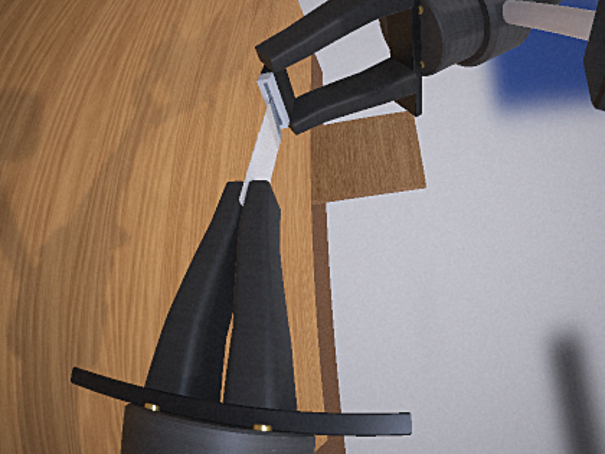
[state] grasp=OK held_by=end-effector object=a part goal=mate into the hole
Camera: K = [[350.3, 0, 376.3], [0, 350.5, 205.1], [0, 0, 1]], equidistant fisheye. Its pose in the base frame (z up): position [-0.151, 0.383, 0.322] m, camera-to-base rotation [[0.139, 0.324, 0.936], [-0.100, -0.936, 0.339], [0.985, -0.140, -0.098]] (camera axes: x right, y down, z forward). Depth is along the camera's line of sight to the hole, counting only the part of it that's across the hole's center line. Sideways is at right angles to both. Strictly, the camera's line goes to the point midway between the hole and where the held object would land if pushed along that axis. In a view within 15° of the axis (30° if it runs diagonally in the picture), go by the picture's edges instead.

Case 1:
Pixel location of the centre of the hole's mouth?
(273, 105)
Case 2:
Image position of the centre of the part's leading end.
(276, 117)
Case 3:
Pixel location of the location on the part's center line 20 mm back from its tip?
(266, 150)
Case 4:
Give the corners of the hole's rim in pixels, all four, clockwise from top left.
(262, 83), (266, 83), (282, 125), (278, 125)
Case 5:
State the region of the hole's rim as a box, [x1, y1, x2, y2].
[262, 83, 282, 125]
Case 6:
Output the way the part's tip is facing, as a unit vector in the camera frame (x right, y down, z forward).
[0.02, -0.84, 0.55]
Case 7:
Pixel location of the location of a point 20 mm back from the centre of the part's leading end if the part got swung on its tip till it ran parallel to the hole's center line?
(267, 148)
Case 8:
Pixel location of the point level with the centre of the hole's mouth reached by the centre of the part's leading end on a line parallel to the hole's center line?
(277, 115)
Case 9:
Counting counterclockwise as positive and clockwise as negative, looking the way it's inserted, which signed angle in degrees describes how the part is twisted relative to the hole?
-6°
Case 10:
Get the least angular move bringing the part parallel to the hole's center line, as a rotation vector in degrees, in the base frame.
[-2, 1, -2]
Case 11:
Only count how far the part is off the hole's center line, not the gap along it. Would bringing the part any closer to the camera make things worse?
No
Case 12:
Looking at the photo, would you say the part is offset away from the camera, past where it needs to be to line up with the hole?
Yes
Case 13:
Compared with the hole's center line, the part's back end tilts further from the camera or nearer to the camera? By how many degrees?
3 degrees further
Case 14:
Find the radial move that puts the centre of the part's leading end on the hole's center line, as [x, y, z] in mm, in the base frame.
[-5.7, 1.6, 0.2]
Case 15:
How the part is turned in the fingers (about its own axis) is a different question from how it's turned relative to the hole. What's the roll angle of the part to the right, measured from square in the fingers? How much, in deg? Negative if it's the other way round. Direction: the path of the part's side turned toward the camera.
1
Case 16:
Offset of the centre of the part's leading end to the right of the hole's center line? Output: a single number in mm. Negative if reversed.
3
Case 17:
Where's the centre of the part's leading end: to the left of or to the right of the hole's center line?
right
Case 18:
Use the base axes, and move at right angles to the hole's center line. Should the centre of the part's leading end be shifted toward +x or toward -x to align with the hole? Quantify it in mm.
6 mm -x
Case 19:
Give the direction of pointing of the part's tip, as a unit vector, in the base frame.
[0.24, 0.97, 0.08]
